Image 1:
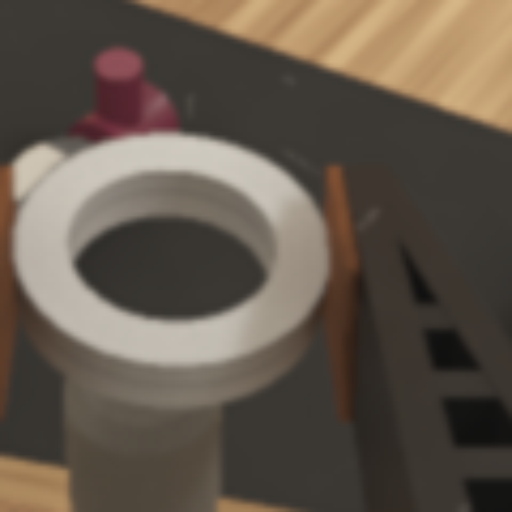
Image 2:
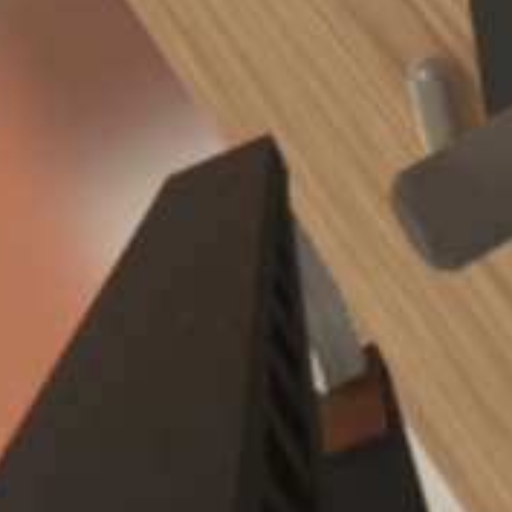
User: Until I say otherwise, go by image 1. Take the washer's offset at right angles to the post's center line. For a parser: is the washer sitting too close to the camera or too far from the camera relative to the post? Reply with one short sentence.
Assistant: It is too close to the camera.
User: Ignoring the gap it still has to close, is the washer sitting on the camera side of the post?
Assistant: Yes
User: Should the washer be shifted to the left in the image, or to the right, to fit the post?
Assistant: It should be shifted to the left.
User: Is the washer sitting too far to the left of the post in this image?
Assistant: No
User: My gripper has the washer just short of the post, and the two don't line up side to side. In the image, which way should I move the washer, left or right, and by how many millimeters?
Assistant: Left, 2 mm
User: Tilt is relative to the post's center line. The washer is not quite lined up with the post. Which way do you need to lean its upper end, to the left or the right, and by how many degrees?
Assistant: To the left, 3°
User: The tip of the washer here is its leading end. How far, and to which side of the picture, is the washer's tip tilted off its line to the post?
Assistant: 3° to the left
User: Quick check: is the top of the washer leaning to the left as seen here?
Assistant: No.
